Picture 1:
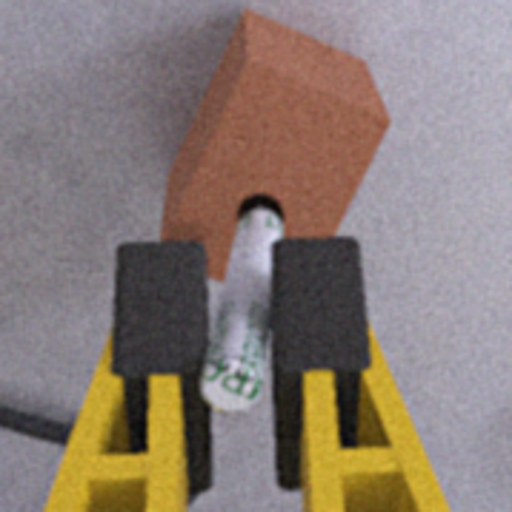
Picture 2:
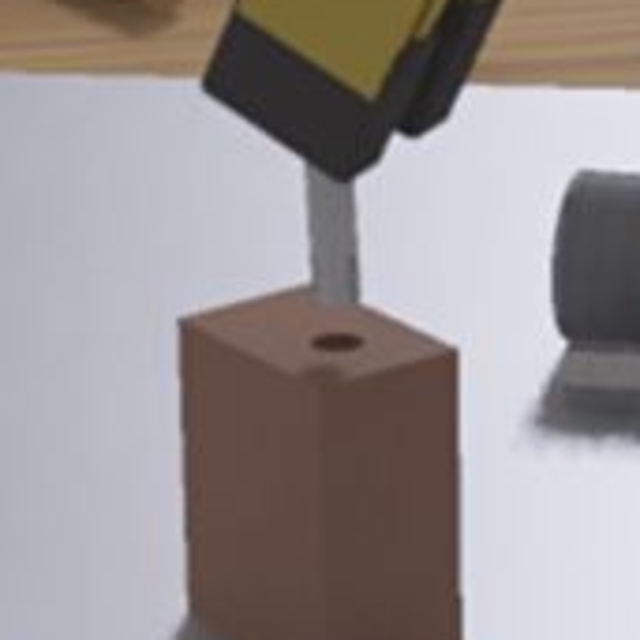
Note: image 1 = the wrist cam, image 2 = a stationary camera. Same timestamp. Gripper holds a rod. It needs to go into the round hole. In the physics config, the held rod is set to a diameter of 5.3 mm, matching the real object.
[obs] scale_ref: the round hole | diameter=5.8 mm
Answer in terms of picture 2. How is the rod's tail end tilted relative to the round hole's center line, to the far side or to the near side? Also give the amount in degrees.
4 degrees to the near side
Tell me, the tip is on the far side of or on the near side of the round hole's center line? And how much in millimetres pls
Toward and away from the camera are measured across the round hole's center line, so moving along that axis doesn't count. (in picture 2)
0.1 mm to the near side
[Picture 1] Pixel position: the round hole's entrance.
[260, 216]
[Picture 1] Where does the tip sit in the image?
[260, 230]
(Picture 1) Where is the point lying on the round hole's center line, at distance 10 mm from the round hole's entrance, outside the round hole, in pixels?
[262, 243]
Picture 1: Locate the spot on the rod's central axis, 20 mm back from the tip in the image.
[248, 291]
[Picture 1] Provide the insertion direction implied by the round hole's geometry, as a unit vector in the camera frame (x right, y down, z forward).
[-0.01, -0.36, 0.93]
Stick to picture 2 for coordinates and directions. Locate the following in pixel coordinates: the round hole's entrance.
[337, 342]
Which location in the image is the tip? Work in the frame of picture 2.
[337, 300]
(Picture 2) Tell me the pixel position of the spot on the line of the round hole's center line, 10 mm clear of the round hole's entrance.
[335, 253]
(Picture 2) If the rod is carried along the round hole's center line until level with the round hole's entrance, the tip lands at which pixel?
[338, 342]
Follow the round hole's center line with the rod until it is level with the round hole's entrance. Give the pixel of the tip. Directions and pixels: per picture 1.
[259, 217]
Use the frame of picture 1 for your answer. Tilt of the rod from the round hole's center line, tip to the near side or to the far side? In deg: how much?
0 degrees
